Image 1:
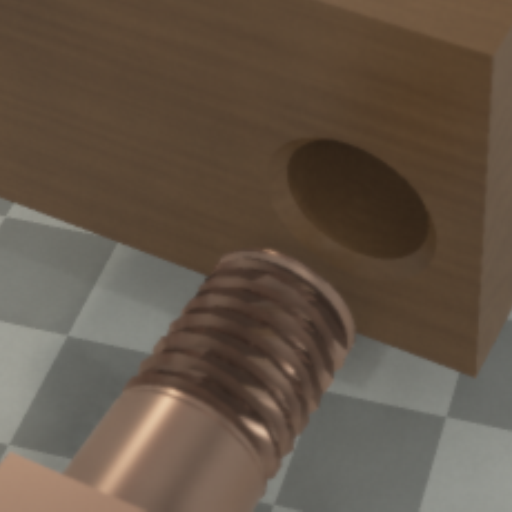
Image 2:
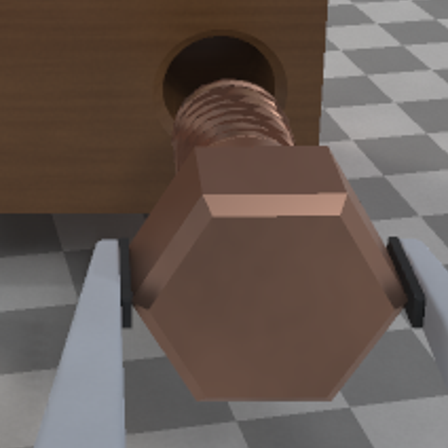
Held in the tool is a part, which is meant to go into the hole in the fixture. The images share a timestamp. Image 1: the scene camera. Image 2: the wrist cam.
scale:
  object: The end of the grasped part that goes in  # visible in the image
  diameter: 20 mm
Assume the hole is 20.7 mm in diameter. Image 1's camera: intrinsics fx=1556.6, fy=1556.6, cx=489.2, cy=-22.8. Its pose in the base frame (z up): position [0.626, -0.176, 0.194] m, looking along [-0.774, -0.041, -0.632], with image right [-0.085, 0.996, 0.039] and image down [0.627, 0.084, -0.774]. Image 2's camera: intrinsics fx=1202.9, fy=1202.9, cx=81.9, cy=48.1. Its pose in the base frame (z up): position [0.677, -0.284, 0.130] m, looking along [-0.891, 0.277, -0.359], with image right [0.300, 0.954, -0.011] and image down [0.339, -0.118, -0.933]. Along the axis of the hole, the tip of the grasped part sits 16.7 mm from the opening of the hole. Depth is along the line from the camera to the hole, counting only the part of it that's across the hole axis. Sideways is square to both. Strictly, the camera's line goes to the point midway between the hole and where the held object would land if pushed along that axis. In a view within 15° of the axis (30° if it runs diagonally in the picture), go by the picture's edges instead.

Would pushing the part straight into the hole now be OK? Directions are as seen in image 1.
Yes. It's lined up and straight, so guide it straight in.
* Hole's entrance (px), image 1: (349, 211)
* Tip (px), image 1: (287, 303)
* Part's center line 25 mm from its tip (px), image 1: (176, 467)
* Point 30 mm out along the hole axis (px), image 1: (231, 387)
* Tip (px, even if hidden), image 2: (229, 130)
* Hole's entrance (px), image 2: (219, 92)
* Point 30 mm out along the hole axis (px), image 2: (237, 166)
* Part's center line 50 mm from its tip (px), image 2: (267, 292)
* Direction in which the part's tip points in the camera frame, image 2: [0.01, -0.36, 0.93]
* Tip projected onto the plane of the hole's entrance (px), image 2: (219, 91)
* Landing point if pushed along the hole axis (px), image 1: (349, 210)
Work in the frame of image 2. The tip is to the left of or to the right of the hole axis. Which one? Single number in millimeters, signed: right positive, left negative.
0.1
